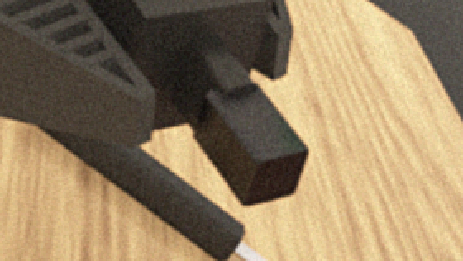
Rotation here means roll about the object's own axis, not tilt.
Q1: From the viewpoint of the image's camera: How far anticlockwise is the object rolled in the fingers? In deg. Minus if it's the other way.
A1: -9
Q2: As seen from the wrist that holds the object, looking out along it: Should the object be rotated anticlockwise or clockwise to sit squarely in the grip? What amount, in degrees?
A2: Clockwise, 9 degrees
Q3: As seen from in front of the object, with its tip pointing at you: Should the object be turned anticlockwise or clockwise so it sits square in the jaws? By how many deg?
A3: Anticlockwise, 9 degrees
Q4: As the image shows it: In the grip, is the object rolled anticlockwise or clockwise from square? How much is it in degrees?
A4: Clockwise, 9 degrees
